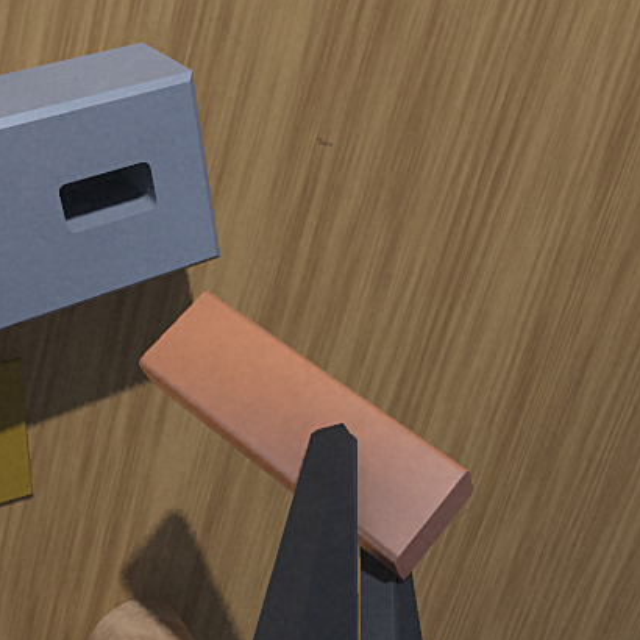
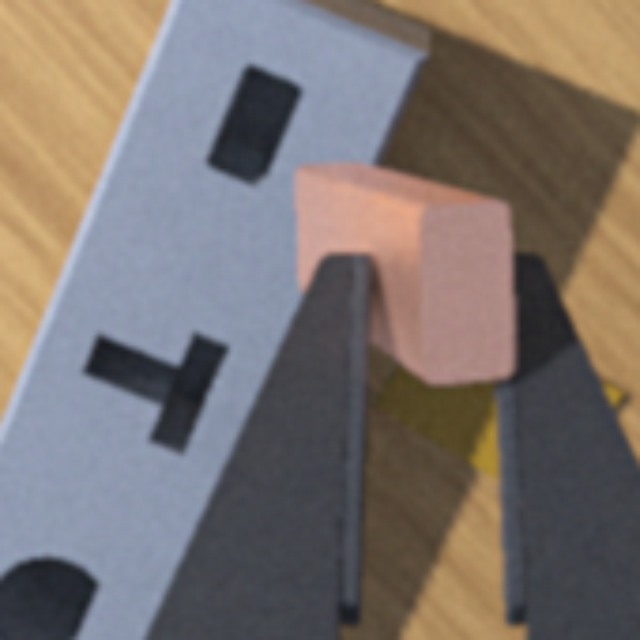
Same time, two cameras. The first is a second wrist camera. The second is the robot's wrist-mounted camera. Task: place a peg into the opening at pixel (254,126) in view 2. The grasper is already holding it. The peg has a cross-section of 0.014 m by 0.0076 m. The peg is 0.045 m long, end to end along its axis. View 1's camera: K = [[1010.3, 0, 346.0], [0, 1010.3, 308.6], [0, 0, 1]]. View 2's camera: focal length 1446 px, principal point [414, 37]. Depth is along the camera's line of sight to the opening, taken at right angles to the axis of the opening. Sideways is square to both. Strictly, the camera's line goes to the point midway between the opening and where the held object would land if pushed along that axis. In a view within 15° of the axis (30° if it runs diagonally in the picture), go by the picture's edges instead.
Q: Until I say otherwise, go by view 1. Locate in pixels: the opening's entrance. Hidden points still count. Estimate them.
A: [109, 197]
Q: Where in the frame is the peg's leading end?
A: [181, 338]
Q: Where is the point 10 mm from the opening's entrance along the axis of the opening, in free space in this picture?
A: [134, 220]
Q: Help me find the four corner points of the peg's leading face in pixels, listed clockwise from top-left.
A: [207, 287], [224, 315], [156, 387], [136, 362]
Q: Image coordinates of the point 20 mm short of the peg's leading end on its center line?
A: [286, 415]
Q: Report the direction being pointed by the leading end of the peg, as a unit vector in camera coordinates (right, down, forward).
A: [-0.75, -0.48, 0.46]
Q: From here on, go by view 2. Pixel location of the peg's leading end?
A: [331, 227]
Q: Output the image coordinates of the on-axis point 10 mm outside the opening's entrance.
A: [242, 145]
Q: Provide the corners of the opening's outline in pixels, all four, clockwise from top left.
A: [246, 61], [305, 86], [261, 190], [202, 165]
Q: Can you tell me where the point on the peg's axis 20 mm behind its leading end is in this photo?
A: [382, 251]
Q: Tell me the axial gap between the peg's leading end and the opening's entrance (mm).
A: 24
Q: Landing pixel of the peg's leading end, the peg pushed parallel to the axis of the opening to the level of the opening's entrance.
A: [346, 171]
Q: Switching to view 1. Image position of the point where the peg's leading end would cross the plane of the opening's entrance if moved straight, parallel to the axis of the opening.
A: [120, 272]
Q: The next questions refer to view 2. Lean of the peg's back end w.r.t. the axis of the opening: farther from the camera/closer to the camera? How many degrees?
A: 16.5 degrees closer
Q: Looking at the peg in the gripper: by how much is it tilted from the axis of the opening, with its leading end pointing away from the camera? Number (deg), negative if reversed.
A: 16.5
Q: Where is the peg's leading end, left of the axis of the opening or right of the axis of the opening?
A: right
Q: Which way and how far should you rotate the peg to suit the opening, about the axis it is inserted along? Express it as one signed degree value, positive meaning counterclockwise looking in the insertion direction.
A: -23.4°
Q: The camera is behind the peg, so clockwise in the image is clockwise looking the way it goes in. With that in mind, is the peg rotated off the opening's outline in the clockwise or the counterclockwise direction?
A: It's rotated off in the counterclockwise direction.
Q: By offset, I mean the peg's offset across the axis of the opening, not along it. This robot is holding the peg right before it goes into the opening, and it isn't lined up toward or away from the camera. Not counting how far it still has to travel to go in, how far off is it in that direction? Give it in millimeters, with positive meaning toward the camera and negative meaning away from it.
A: -1 mm
